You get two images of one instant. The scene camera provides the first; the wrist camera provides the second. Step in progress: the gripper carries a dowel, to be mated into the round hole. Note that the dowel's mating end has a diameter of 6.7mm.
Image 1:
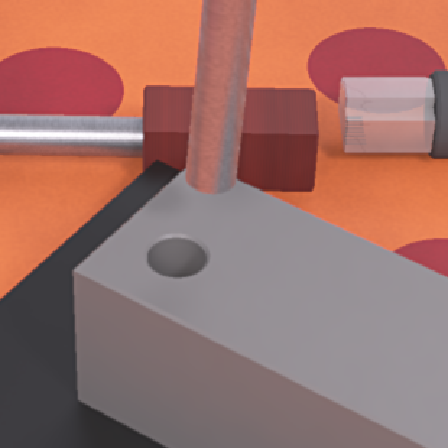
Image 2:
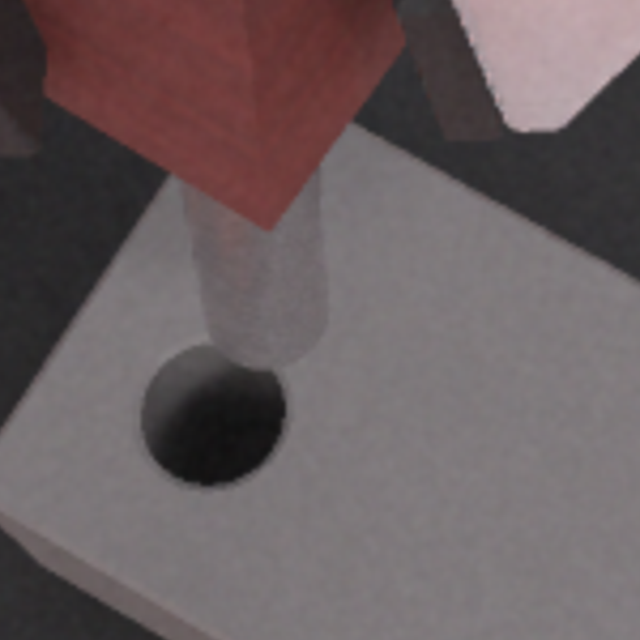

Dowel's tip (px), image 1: [210, 178]
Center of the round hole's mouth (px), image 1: [176, 255]
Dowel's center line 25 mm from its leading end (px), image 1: [228, 11]
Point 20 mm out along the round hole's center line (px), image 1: [179, 137]
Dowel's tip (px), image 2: [267, 308]
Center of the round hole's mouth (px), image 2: [212, 411]
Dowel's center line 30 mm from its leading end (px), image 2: [239, 88]
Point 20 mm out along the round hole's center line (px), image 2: [165, 324]
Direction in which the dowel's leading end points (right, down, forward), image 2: [-0.10, 0.49, 0.87]
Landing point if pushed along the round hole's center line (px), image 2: [286, 358]
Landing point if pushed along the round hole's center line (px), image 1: [208, 243]
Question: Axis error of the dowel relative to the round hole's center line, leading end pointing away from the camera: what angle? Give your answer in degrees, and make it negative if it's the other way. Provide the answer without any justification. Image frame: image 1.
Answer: -4
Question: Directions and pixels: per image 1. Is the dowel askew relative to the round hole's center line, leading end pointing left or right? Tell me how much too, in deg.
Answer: Left, 3°
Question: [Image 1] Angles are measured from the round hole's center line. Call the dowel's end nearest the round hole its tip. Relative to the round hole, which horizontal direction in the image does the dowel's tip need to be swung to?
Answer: Right
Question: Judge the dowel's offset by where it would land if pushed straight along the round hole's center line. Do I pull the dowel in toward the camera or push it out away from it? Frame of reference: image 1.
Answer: Pull it in toward the camera, 2.7 mm.
